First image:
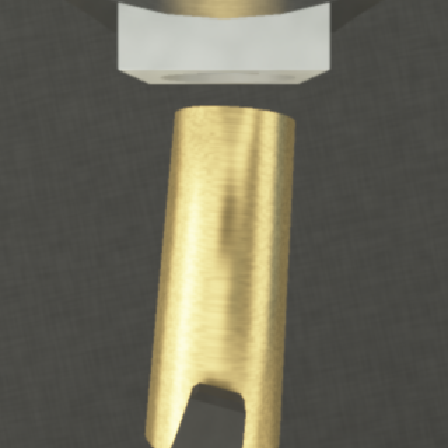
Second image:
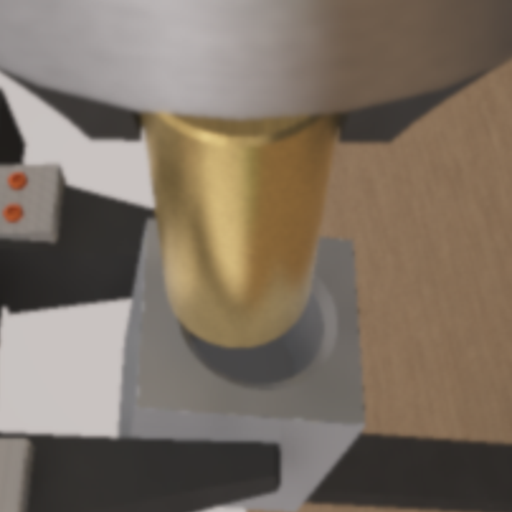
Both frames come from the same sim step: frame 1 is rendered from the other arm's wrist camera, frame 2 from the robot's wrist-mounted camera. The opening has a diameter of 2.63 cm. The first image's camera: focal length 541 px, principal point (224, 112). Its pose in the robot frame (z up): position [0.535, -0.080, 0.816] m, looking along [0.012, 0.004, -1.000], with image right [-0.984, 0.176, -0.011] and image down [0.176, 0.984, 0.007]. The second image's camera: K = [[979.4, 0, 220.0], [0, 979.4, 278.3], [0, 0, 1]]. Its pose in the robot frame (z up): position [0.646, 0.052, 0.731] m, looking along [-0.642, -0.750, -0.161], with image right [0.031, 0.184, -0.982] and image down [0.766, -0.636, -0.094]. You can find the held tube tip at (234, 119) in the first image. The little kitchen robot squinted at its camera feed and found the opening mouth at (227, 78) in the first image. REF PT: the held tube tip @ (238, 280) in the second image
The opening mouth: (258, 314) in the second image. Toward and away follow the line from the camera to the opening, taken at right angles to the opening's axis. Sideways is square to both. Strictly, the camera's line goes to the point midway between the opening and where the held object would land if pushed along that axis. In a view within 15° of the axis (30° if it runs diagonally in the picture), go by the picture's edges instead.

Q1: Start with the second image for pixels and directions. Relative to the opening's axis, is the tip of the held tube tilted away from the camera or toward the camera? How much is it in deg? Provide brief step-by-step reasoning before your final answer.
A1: Tip at (238, 280)
30 mm back along its center line: (239, 193)
If it were straight, that would be at (274, 182)
The difference has a component of 20.7 px toward the camera
At about 5.34 px/mm, that's 20.7 / 5.34 = 3.9 mm
Its tail end leans asin(3.9 / 30) = 7° that way, so its tip points away from the camera
Answer: Away, 7°

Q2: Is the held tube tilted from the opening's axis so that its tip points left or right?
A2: Right
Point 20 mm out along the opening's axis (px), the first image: (227, 167)
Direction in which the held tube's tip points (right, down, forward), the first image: [0.07, -0.98, 0.19]
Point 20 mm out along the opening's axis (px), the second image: (282, 259)
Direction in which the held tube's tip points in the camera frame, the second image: [0.01, 0.44, 0.90]
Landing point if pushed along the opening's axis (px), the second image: (229, 304)
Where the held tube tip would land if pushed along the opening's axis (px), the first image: (234, 76)
